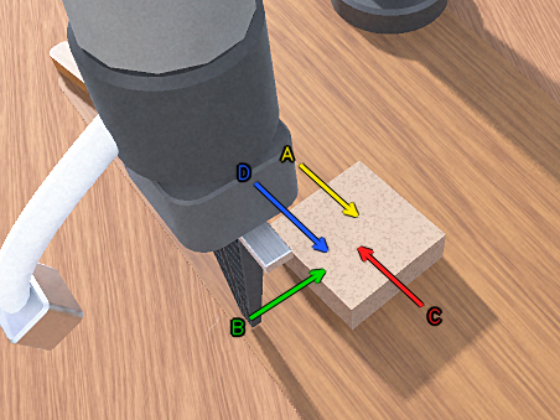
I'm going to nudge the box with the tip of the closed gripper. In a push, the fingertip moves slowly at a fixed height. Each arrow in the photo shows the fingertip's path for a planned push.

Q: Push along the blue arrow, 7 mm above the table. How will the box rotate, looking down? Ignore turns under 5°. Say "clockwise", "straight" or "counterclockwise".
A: counterclockwise
